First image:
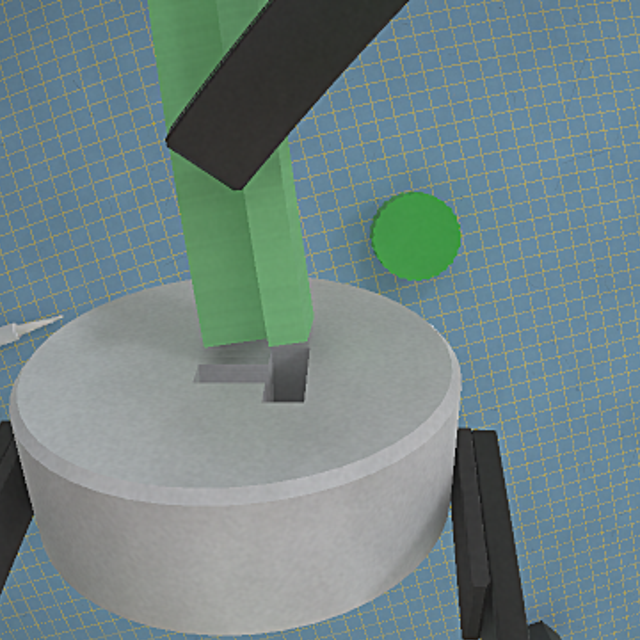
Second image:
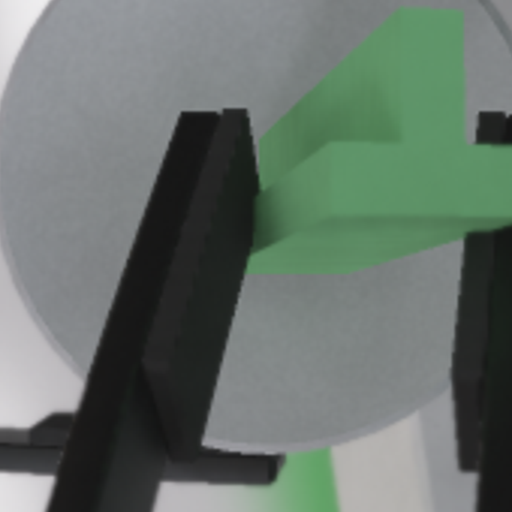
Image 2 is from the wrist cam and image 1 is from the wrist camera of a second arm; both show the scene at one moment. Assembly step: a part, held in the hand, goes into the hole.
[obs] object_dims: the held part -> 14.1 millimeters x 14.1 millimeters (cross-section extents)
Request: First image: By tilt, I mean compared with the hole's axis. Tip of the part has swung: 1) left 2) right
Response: 2

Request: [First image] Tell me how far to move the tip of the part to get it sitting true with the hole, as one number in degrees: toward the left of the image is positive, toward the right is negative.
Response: 6.8°

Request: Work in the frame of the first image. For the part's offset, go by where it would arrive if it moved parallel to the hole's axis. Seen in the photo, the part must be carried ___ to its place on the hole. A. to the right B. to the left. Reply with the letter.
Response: B

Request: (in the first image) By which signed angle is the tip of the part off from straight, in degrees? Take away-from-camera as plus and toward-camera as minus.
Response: -13.9°

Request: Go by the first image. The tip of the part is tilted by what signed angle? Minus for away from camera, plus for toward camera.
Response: +13.9°

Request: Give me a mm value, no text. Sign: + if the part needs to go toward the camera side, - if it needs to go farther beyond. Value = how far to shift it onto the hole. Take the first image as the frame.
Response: 6

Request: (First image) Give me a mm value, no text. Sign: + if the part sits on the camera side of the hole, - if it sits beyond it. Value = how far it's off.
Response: -6

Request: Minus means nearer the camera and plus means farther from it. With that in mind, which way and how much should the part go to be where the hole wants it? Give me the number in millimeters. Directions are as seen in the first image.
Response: -6 mm
